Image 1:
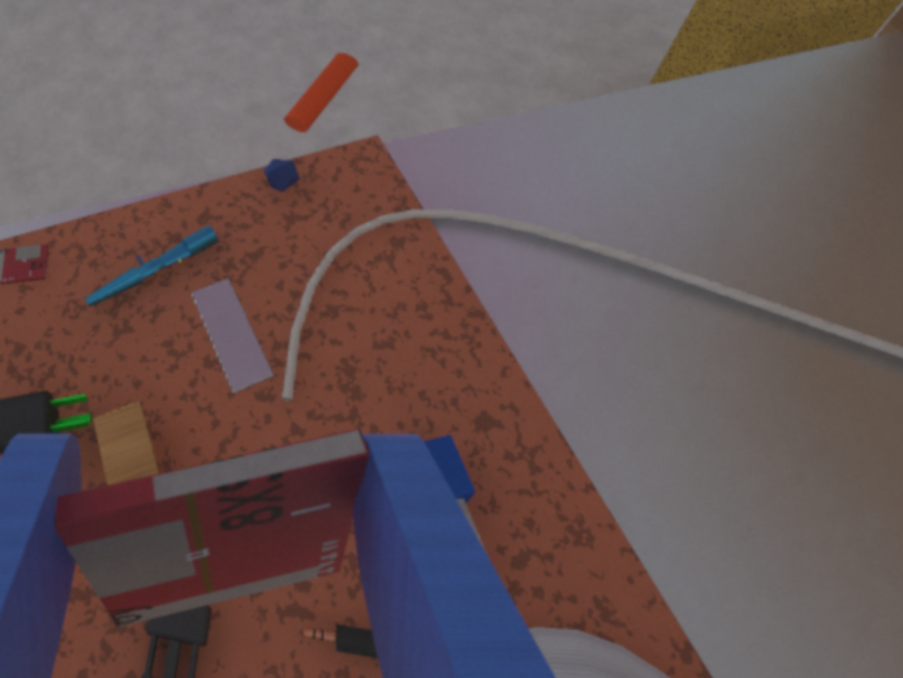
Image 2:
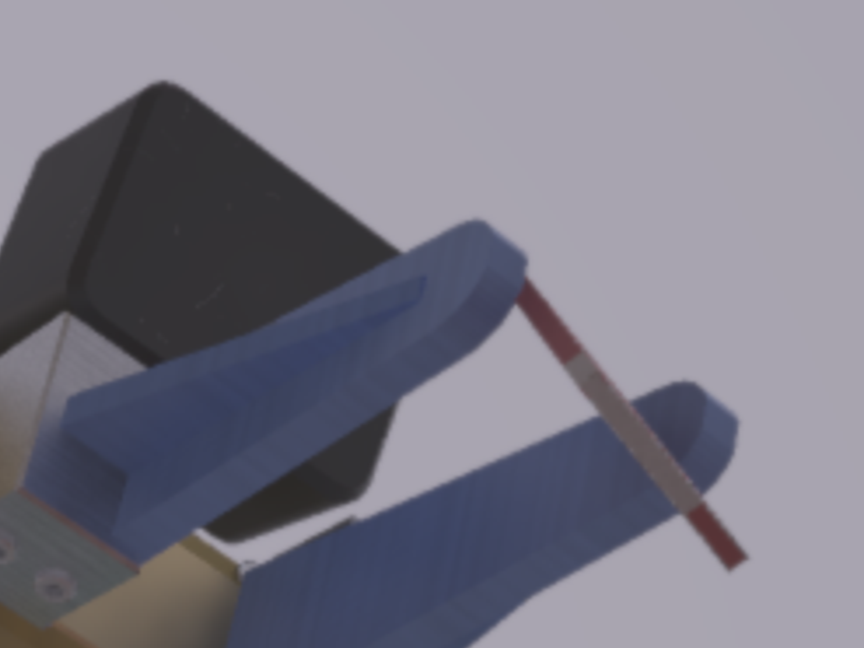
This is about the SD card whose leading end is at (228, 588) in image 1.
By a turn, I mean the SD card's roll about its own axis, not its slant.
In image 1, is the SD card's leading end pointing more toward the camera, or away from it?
Away

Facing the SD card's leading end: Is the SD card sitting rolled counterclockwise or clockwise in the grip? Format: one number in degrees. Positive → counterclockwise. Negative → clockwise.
-11
